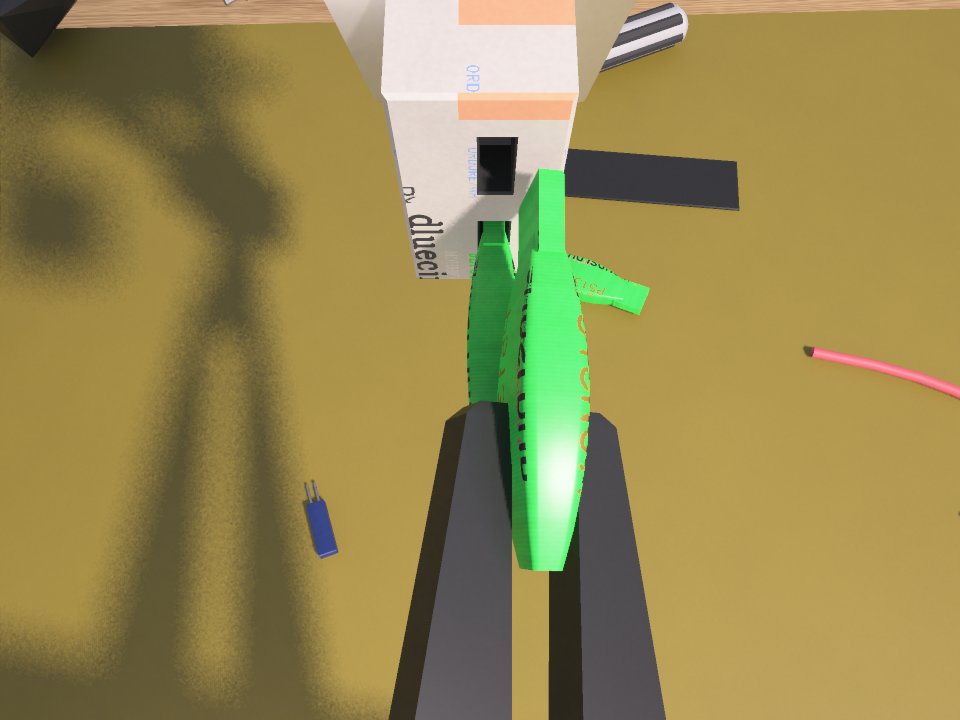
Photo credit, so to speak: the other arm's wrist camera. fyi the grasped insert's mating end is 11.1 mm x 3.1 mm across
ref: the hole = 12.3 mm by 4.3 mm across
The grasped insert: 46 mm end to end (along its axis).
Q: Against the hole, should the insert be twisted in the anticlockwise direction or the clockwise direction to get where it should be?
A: anticlockwise
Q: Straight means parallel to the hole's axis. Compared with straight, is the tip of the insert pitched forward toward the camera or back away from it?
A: The tip is pitched forward toward the camera.
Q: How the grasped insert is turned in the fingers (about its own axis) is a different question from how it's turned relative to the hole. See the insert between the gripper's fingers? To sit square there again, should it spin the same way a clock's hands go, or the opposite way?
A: It should spin the same way as a clock's hands, by 14.8°.
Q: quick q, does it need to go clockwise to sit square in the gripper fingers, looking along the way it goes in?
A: yes
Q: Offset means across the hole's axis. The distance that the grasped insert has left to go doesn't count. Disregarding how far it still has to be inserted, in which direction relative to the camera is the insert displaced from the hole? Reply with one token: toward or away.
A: away
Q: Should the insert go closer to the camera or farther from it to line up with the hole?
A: Closer
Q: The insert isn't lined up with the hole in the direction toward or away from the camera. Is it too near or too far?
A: Too far
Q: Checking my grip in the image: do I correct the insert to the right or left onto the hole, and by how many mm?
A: Left, 5.4 mm
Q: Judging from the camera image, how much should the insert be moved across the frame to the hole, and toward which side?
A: 5.4 mm toward the left
